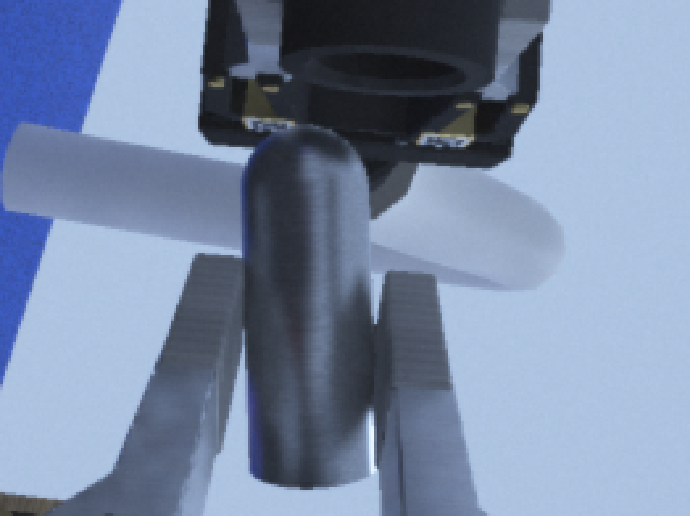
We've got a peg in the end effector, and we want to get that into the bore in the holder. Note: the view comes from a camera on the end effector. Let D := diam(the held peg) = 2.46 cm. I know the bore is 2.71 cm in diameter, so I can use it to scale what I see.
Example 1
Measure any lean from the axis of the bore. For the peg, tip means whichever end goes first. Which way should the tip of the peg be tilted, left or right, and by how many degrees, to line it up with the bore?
Right, 7 degrees
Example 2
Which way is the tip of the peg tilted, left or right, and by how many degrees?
Left, 7 degrees
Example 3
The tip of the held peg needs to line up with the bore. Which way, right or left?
right
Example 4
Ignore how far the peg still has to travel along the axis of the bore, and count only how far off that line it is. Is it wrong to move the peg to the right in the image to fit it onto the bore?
No
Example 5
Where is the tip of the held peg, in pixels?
[302, 126]
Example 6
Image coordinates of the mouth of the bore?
[384, 74]
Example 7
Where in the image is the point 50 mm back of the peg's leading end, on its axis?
[311, 388]
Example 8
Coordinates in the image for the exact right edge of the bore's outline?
[455, 79]
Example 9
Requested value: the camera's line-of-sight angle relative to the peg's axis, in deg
82°
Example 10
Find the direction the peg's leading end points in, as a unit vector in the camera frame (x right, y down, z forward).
[-0.03, -1.00, 0.03]
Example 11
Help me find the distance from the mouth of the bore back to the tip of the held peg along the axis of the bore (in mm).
12 mm
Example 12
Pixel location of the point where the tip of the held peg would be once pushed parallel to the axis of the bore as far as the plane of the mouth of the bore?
[307, 67]
